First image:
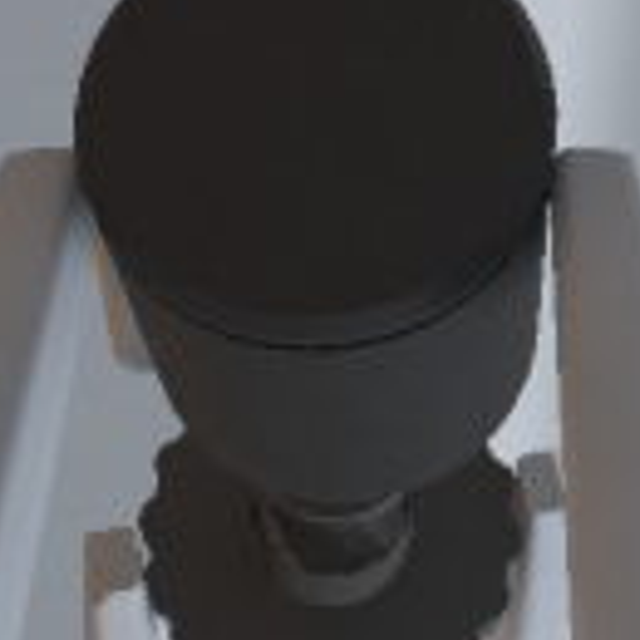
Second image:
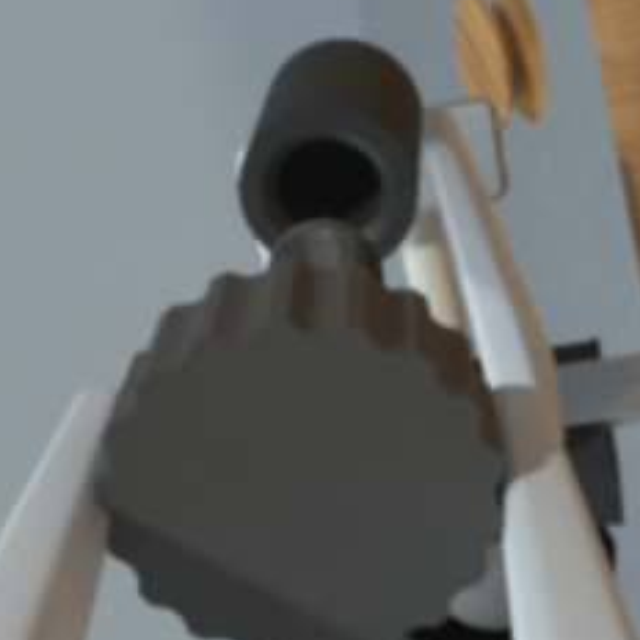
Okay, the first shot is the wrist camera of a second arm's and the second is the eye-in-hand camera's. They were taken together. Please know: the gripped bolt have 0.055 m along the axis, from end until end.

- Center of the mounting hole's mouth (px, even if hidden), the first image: (344, 316)
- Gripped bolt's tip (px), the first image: (335, 429)
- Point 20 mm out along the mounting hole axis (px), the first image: (358, 408)
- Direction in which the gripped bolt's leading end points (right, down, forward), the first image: [0.07, -0.30, -0.95]
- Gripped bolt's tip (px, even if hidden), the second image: (326, 273)
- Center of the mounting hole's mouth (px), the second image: (328, 195)
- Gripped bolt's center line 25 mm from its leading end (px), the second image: (317, 360)
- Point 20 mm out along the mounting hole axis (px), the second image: (315, 256)
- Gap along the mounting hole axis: 25.5 mm
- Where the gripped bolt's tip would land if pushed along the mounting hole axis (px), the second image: (341, 192)
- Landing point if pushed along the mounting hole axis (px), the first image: (315, 316)

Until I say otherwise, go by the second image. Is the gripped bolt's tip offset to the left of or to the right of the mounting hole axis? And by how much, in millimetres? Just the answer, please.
1.9 mm right

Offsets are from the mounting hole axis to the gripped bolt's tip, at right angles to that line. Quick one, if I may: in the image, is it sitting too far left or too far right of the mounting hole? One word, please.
right

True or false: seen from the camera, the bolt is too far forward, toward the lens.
True

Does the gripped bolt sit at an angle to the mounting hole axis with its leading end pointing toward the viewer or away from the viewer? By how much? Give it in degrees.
5° away

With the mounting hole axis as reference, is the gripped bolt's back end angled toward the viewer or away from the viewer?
Toward
